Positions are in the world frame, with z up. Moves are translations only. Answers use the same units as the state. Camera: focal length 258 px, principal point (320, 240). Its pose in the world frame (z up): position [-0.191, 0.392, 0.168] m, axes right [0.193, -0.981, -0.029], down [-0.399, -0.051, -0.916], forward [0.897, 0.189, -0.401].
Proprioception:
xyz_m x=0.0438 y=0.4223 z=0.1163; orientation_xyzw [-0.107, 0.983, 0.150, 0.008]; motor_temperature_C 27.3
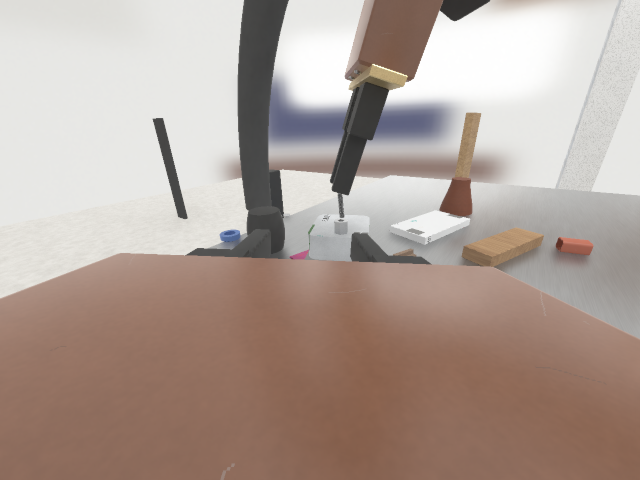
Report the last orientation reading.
[-0.107, 0.983, 0.150, 0.008]
